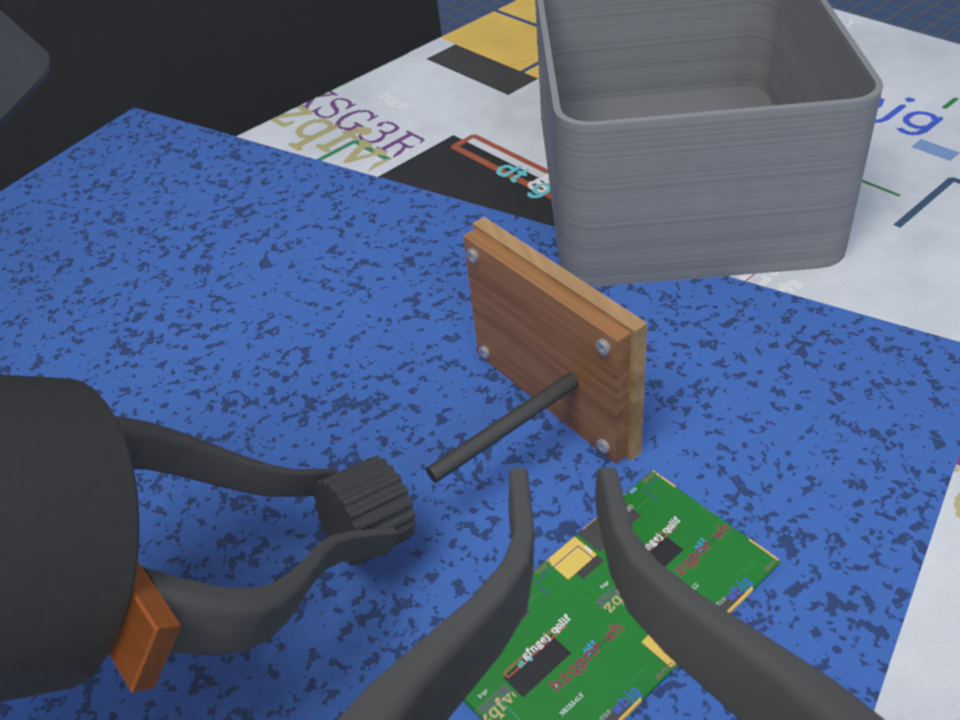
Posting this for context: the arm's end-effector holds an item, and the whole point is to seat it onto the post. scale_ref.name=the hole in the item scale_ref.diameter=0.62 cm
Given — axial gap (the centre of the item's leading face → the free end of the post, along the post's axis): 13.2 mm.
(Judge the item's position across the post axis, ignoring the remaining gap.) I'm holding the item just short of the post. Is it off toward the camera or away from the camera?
It's off away from the camera.
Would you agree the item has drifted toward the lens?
No
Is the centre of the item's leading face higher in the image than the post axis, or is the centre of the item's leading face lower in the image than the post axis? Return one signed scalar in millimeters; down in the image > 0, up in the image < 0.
-1.2
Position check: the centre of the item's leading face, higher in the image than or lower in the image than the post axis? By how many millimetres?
higher, 1.2 mm
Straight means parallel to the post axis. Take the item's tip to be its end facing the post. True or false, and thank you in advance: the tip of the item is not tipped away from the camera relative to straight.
False
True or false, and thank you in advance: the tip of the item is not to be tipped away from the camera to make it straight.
True
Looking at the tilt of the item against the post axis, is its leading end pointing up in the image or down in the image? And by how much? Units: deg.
down, 8°
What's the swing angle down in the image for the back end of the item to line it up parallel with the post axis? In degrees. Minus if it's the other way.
8
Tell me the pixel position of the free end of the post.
[431, 475]
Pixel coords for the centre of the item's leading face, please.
[391, 497]
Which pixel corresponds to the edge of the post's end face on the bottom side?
[436, 483]
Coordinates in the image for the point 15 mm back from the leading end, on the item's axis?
[349, 517]
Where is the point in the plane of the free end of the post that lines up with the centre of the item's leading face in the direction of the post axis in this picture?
[425, 474]
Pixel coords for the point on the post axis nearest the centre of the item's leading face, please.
[396, 498]
